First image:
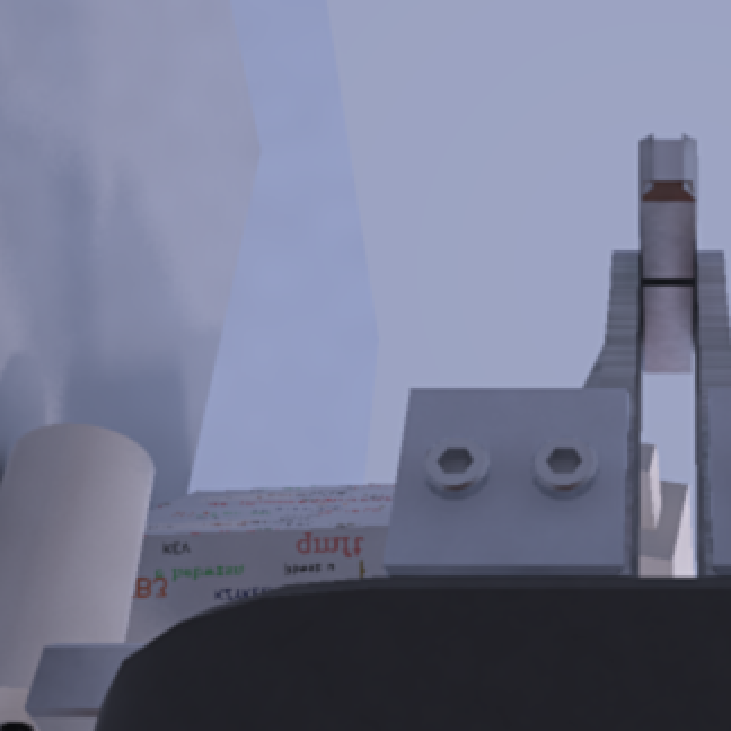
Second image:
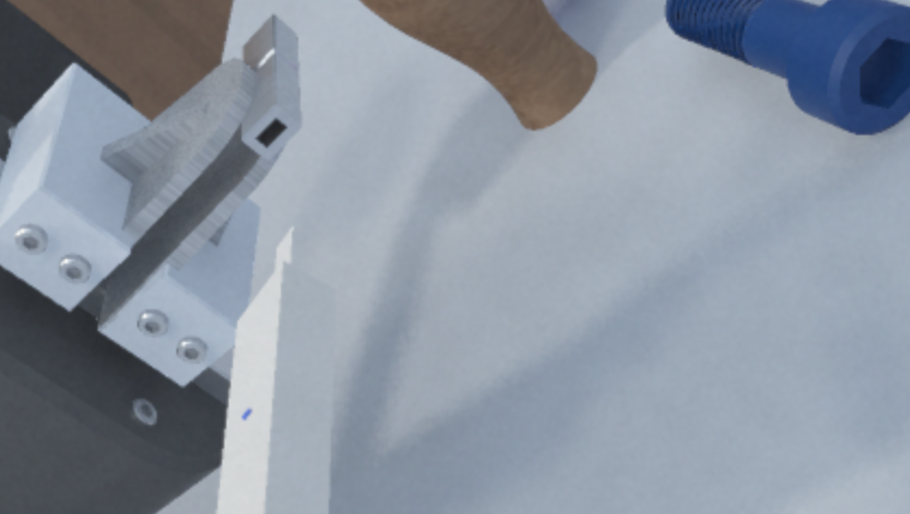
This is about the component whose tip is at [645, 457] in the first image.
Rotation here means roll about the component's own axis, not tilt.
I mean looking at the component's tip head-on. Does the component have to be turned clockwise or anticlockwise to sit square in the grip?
Clockwise

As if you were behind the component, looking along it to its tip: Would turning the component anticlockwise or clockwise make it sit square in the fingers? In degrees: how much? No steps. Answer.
31° anticlockwise
